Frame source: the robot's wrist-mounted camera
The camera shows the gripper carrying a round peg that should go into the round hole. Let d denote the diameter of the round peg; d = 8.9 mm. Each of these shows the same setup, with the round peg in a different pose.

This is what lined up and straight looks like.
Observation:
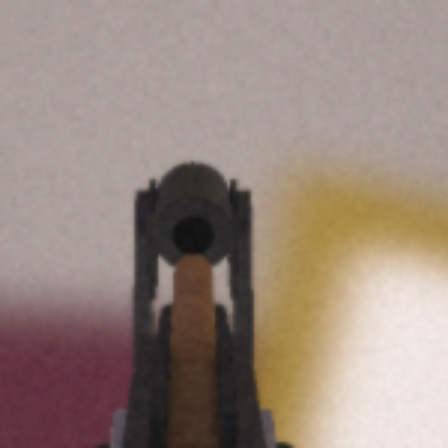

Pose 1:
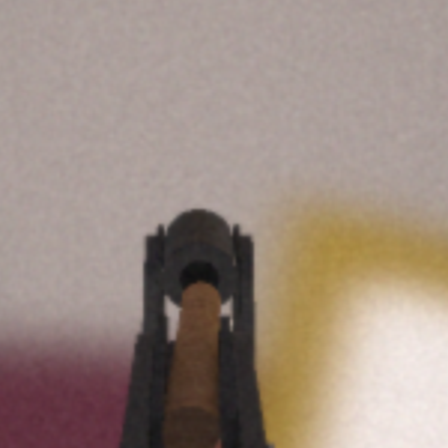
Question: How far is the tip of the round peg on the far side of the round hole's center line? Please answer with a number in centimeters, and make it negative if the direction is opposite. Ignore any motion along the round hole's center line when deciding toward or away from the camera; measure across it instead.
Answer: -0.86

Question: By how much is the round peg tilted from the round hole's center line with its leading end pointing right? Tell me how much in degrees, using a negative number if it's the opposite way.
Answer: 2

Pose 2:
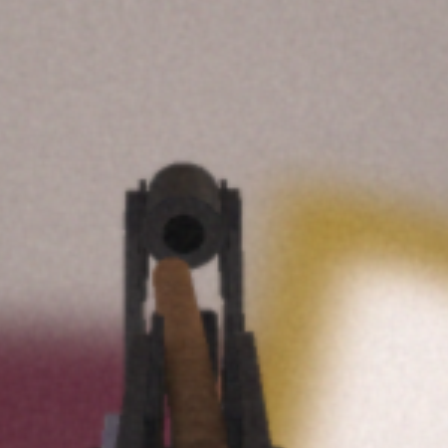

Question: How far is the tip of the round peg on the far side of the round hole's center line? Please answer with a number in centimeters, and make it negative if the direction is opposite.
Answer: 0.12

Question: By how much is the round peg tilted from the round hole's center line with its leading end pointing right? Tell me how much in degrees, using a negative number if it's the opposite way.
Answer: -5

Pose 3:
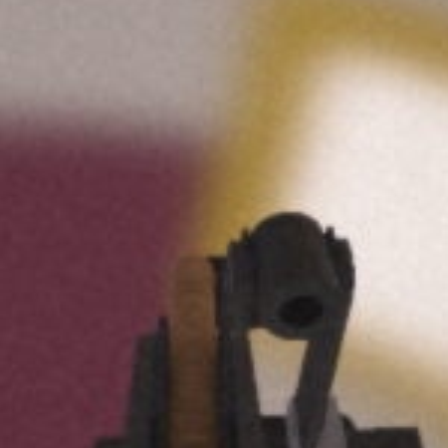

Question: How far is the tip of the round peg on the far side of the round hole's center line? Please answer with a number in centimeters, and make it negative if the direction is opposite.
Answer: -1.84

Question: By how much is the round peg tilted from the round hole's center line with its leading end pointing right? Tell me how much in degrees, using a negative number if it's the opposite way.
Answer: 0

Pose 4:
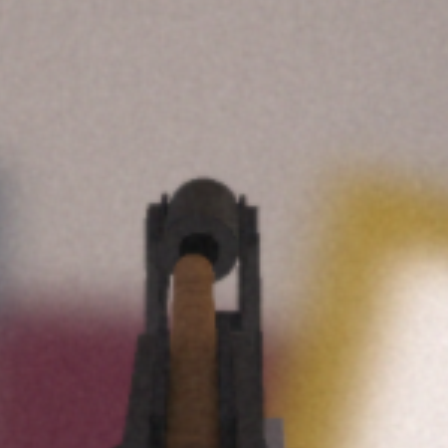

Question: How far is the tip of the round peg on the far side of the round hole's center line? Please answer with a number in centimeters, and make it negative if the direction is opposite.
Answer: -0.66

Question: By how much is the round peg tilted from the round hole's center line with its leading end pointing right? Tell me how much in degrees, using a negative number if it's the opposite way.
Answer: -3

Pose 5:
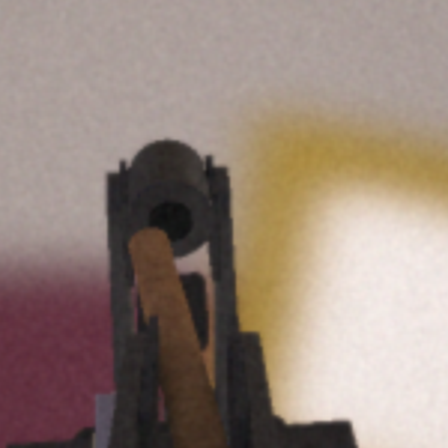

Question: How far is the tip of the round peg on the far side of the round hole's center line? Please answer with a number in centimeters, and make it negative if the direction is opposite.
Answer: -0.03

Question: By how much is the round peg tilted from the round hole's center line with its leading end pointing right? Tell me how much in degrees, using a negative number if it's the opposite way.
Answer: -8

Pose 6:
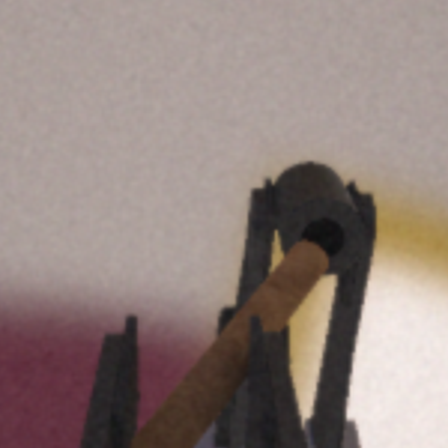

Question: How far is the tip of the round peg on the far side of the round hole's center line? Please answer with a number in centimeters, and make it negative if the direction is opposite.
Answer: -0.51

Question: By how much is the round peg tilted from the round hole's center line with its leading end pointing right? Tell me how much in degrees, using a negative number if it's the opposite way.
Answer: 33

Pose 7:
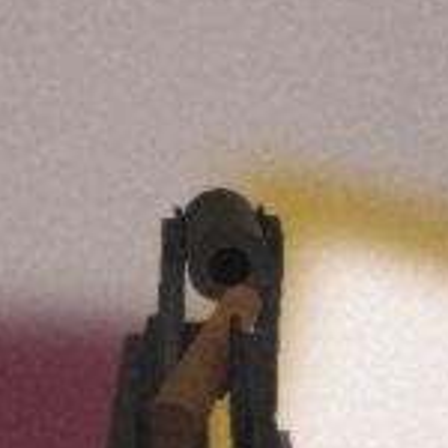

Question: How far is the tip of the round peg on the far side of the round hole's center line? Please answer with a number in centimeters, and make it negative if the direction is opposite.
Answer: 0.24

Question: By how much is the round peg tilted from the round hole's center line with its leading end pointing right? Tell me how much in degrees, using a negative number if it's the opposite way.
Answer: 14
